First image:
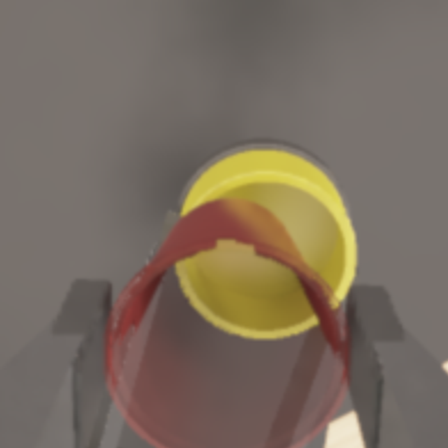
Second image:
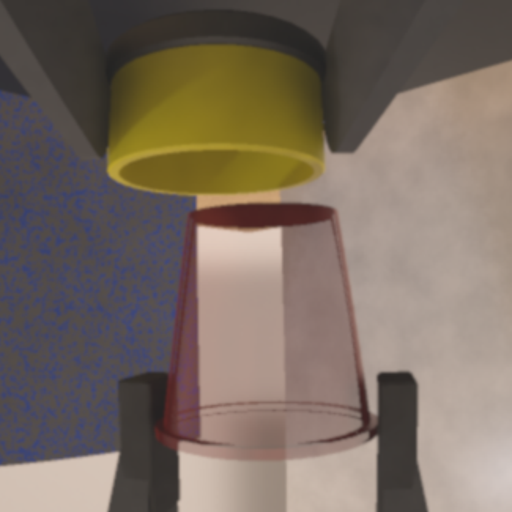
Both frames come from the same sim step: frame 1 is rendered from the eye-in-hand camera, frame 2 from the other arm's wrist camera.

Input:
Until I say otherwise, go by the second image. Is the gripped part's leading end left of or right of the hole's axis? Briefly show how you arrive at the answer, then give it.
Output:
Leading end at (262, 214), hole at (216, 175)
Gap along the axis ≈ 7.6 mm
Pushed straight in, it lands at (261, 175)
Its miss has a component of 45.4 px right
Scale that way ≈ 5.19 px/mm
Offset = 45.4 / 5.19 = 8.7 mm
Final answer: right

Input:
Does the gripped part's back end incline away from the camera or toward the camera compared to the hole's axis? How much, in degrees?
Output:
away, 1°
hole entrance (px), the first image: (265, 258)
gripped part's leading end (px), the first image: (229, 259)
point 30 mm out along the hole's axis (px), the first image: (271, 322)
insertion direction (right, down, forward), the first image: [0.01, -0.25, 0.97]
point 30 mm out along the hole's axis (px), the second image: (218, 333)
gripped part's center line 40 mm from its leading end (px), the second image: (267, 422)
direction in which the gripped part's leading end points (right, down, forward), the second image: [-0.02, -0.99, 0.16]
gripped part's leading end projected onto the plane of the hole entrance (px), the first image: (229, 245)
